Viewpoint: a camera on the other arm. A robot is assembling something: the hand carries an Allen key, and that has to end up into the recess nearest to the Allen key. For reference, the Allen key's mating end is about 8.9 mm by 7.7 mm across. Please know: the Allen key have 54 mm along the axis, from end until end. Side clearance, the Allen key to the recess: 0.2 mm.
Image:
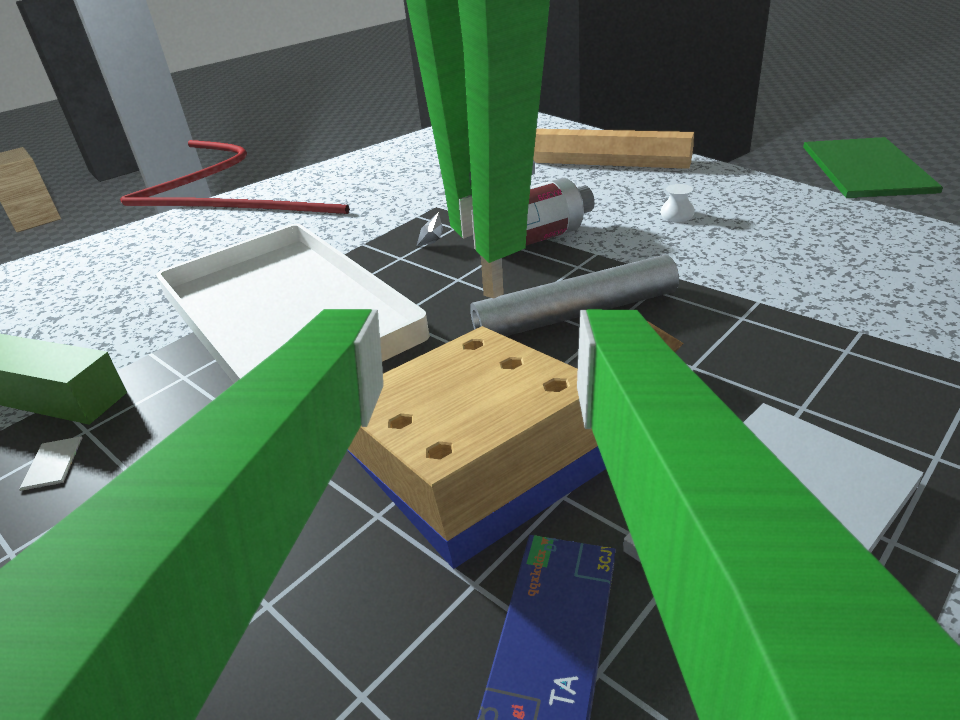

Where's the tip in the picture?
(493, 292)
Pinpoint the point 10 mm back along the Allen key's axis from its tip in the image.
(492, 271)
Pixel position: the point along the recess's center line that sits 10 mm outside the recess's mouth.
(507, 341)
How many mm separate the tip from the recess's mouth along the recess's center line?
30 mm
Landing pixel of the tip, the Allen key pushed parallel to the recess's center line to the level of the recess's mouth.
(506, 358)
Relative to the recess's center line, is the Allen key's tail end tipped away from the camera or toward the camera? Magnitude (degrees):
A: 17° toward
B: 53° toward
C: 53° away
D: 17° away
A
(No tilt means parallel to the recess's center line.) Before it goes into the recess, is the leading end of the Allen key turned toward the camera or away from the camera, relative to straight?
away
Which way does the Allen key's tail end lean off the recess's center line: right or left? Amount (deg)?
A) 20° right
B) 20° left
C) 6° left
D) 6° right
D
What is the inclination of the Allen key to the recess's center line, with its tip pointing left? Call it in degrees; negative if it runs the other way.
6
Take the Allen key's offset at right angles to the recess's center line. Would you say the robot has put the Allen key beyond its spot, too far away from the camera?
Yes
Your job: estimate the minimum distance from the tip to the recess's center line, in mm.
5 mm
